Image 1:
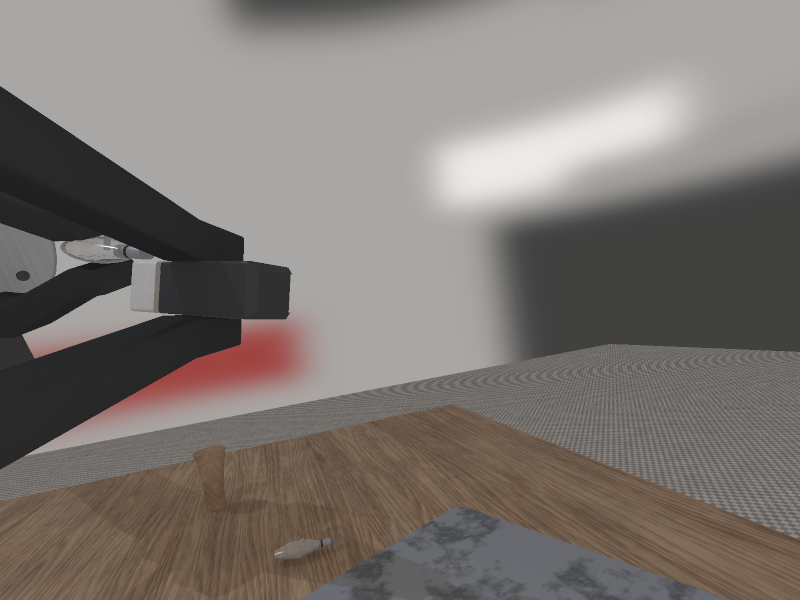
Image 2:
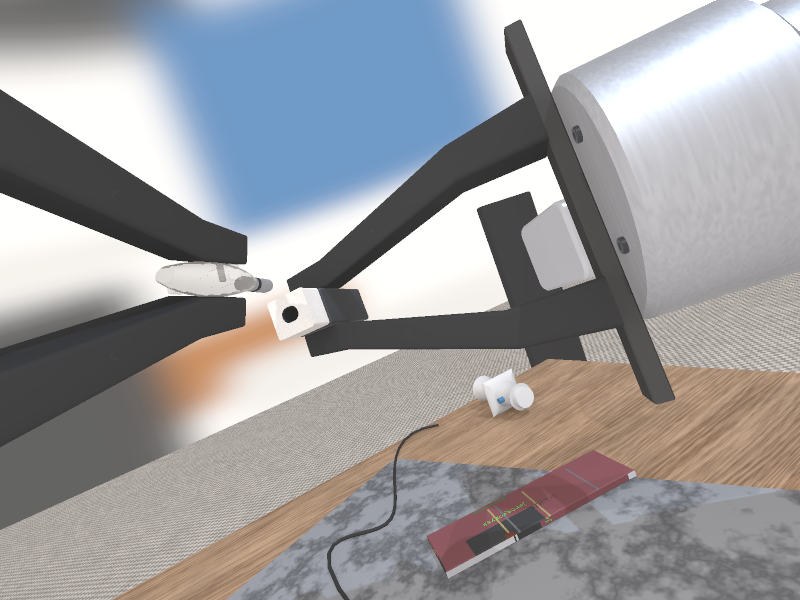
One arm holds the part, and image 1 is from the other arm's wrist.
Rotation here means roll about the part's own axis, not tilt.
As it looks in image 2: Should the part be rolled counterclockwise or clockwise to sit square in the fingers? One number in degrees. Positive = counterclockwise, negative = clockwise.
-20
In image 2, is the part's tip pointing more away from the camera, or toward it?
Away
